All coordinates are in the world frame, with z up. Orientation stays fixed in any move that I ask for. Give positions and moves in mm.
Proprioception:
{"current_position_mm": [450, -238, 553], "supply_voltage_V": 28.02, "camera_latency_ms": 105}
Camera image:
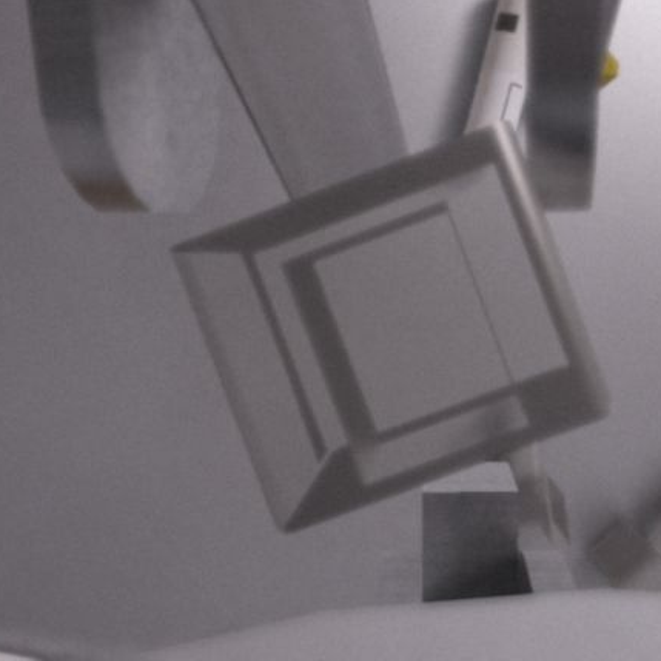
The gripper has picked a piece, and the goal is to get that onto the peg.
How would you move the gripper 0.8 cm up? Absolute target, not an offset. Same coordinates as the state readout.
[450, -238, 561]
